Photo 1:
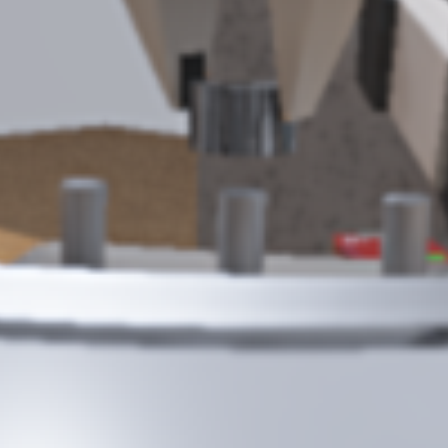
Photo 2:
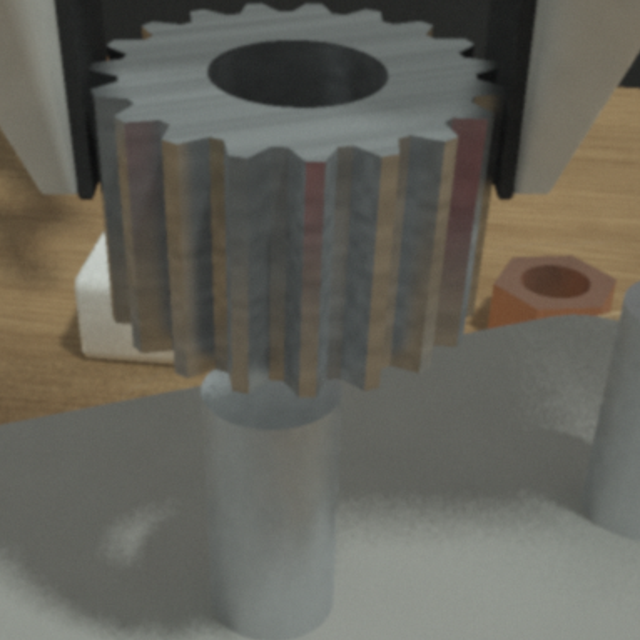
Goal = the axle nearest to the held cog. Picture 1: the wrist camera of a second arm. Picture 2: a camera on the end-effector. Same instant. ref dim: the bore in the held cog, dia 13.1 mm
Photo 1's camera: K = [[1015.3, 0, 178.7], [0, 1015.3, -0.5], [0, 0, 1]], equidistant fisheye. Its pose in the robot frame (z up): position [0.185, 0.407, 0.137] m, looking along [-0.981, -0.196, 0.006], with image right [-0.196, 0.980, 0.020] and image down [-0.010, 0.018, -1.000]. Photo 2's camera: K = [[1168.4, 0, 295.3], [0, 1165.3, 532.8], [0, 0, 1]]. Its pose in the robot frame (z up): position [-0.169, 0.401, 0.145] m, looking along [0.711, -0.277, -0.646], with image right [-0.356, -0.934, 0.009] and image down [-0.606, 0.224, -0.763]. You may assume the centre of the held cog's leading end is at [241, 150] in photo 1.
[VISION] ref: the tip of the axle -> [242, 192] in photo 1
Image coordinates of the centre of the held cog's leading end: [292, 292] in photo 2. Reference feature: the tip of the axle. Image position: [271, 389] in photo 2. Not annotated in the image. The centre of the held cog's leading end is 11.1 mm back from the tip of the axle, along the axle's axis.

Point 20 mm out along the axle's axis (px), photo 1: [244, 119]
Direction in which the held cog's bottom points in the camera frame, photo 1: [-0.02, 1.00, -0.04]
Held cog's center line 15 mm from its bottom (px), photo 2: [296, 113]
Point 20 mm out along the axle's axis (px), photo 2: [270, 176]
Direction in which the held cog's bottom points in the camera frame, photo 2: [-0.02, 0.74, 0.67]
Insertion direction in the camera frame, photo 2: [-0.01, 0.76, 0.65]
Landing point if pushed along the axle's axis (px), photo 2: [291, 404]
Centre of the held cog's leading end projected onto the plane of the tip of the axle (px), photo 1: [240, 190]
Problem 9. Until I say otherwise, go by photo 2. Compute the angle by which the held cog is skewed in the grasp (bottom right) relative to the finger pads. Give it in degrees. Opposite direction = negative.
-1
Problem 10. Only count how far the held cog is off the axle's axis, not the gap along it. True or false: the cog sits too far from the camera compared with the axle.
False
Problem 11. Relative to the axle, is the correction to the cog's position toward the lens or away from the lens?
Away from the lens
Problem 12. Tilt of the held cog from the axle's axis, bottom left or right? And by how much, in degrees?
Left, 1°
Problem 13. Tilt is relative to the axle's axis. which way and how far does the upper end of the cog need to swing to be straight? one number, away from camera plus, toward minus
+2°
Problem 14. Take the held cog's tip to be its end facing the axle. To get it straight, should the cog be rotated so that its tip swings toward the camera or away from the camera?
Toward the camera
